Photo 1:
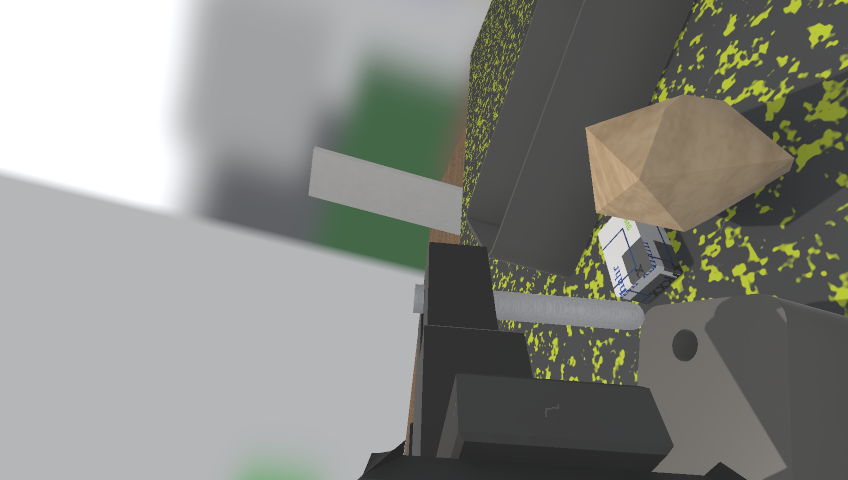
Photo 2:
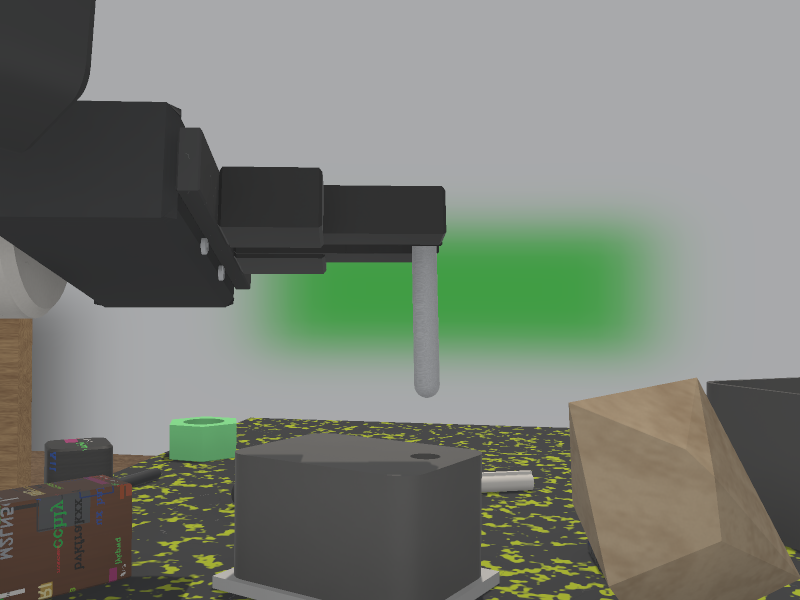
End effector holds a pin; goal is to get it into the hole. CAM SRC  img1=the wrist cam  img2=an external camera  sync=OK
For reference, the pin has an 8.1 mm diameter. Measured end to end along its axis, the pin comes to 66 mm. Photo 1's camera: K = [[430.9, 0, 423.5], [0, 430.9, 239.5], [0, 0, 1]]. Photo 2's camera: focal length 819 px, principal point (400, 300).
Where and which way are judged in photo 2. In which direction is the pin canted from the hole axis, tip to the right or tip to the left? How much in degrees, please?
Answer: right, 2 degrees

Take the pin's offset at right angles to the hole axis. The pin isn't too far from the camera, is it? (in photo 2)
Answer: No, it isn't.

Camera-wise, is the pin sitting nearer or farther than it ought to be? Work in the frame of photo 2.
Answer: nearer

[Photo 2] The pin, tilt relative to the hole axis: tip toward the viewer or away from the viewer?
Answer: toward

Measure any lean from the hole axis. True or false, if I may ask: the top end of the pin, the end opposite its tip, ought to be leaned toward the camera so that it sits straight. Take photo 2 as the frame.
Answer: True
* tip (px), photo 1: (642, 317)
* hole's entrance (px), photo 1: (684, 345)
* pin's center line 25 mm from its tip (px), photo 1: (556, 310)
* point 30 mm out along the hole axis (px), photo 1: (596, 324)
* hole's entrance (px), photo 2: (425, 456)
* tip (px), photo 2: (427, 397)
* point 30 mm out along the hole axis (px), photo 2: (426, 363)
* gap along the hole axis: 19.7 mm
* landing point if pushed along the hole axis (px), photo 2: (426, 460)
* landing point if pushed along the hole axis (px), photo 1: (700, 331)
